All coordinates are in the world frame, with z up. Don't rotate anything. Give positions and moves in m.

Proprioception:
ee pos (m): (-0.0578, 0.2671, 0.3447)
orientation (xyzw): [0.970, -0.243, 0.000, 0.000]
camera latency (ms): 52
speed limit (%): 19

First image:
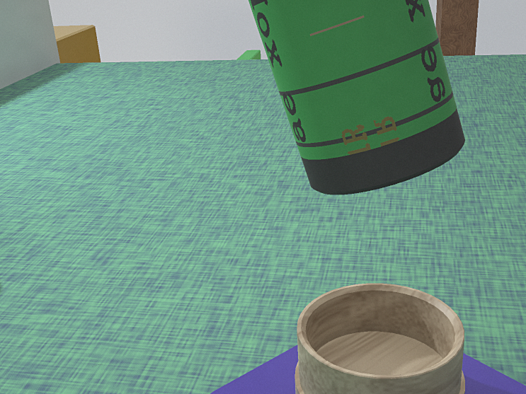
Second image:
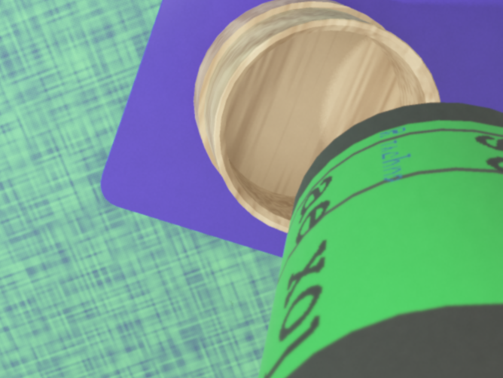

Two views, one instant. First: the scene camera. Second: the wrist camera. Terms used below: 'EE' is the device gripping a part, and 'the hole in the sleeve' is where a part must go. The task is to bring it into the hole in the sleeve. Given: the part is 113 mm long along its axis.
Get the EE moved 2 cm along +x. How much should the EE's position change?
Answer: (0.0200, 0.0000, 0.0000)
